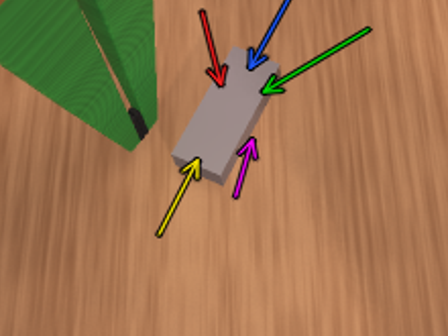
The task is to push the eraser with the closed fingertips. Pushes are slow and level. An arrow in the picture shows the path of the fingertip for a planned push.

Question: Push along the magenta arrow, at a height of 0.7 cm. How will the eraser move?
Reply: It slides along with almost no turn.
